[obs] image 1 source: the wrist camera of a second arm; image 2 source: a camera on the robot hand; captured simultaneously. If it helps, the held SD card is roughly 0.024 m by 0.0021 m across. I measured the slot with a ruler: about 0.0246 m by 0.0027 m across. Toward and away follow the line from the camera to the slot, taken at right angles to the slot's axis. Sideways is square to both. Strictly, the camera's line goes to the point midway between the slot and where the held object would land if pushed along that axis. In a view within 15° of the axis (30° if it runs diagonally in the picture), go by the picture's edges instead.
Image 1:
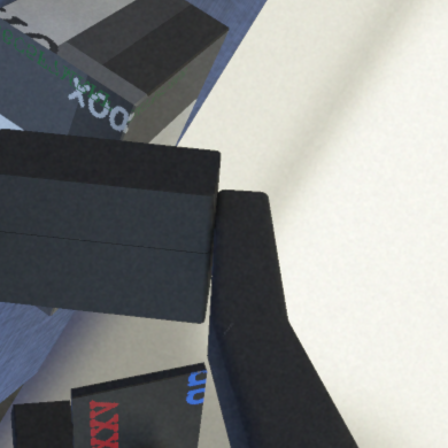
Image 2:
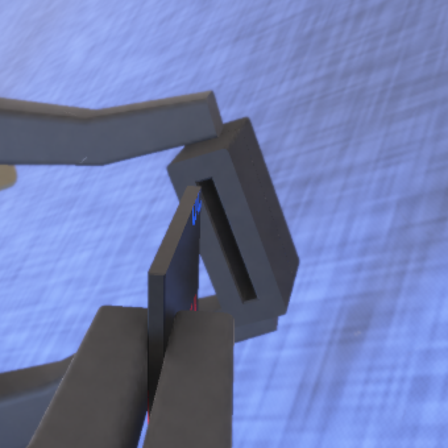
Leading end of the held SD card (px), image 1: (140, 379)
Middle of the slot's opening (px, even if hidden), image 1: (103, 285)
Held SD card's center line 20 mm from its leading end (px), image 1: (137, 443)
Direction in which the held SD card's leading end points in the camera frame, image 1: [0.10, -0.81, -0.58]
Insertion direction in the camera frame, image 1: [0.07, -0.86, -0.51]
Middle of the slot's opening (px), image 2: (228, 242)
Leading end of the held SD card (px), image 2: (192, 258)
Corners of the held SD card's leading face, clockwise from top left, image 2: (187, 185), (201, 186), (197, 326), (184, 325)
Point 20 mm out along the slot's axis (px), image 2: (205, 288)
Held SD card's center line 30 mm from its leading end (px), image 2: (158, 355)
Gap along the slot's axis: 21.4 mm
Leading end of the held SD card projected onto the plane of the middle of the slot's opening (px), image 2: (219, 211)
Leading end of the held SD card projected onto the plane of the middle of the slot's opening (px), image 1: (141, 287)
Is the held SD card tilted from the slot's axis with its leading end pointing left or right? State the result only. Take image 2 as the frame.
Left
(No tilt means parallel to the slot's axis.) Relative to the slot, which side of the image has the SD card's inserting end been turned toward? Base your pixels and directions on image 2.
Left
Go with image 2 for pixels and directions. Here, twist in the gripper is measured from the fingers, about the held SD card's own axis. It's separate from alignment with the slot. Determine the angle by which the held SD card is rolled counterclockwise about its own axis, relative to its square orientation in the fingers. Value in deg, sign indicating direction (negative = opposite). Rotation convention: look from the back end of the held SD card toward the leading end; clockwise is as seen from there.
0
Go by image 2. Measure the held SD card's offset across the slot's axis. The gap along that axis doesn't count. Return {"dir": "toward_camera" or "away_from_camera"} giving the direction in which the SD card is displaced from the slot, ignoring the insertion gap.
{"dir": "toward_camera"}
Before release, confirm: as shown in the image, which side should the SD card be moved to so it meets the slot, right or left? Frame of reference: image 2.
Right
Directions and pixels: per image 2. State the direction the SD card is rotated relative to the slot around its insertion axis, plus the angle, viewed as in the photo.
clockwise, 22°
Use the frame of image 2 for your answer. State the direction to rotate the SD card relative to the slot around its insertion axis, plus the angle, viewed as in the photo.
counterclockwise, 22°
